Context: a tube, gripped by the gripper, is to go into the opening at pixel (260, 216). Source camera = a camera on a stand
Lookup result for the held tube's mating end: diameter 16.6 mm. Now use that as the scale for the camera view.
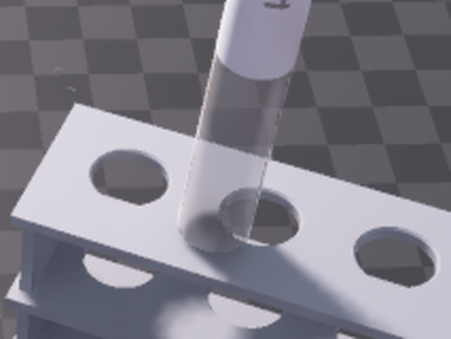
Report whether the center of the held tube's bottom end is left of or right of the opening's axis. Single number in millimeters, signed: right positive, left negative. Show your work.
Leading end at [212, 228], opening at [260, 216]
Gap along the axis ≈ 0.7 mm
Pushed straight in, it lands at [212, 231]
Its miss has a component of 45.5 px left
Scale that way ≈ 4.44 px/mm
Offset = 45.5 / 4.44 = 10.2 mm
Answer: -10.2
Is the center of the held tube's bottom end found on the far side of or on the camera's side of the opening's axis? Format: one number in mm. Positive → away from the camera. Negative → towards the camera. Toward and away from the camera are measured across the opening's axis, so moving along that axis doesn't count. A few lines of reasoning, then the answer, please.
Leading end at [212, 228], opening at [260, 216]
Gap along the axis ≈ 0.7 mm
Pushed straight in, it lands at [212, 231]
Its miss has a component of 22.9 px towards the camera
Scale that way ≈ 3.02 px/mm
Offset = 22.9 / 3.02 = 7.6 mm
Answer: -7.6
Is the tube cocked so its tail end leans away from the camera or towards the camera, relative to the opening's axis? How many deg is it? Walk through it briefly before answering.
Leading end at [212, 228]
50 mm back along its center line: [251, 69]
If it were straight, that would be at [238, 59]
The difference has a component of 6.6 px towards the camera
At about 3.0 px/mm, that's 6.6 / 3.0 = 2.2 mm
Its tail end leans asin(2.2 / 50) = 3° that way, so its leading end points away from the camera
Answer: towards, 3 degrees
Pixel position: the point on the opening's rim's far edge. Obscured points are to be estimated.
[264, 189]
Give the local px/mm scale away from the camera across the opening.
3.0
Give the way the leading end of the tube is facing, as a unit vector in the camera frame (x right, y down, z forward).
[-0.06, 0.72, 0.69]
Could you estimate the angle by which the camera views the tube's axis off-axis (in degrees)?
44 degrees
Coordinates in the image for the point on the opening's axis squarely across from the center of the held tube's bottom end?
[261, 213]
